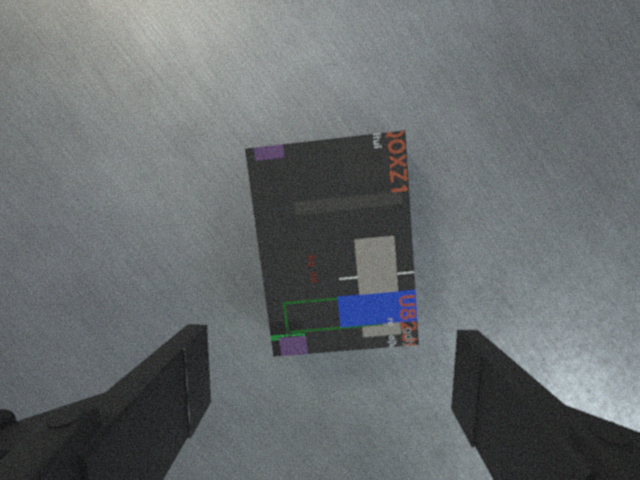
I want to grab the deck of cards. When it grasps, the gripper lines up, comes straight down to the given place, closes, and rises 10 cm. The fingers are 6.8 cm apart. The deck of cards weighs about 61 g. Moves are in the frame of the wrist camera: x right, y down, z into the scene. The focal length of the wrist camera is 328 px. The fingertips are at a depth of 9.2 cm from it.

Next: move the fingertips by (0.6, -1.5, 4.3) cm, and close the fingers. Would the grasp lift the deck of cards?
Yes

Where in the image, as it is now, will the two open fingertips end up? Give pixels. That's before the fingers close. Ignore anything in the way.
(259, 287) and (425, 290)

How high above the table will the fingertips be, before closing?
0.8 cm
